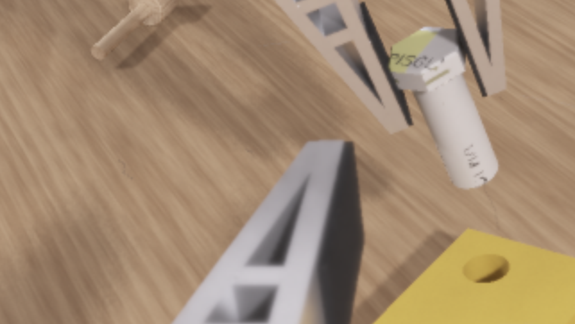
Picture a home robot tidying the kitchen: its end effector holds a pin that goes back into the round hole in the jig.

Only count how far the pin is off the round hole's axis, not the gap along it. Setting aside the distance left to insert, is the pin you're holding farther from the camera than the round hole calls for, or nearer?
Nearer

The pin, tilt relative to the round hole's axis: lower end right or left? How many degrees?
12° right

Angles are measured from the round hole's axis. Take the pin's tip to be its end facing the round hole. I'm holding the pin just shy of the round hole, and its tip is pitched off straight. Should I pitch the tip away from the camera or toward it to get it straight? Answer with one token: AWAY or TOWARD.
TOWARD

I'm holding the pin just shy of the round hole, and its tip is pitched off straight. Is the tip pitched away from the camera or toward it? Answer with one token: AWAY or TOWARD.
AWAY

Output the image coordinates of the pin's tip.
(476, 175)

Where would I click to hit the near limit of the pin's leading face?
(478, 187)

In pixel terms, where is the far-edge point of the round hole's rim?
(484, 254)

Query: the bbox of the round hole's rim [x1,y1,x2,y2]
[462, 253, 509, 283]

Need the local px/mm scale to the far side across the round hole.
2.4

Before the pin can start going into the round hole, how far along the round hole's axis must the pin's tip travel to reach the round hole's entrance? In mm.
30.0 mm

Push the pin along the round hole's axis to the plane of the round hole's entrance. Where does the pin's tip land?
(489, 274)
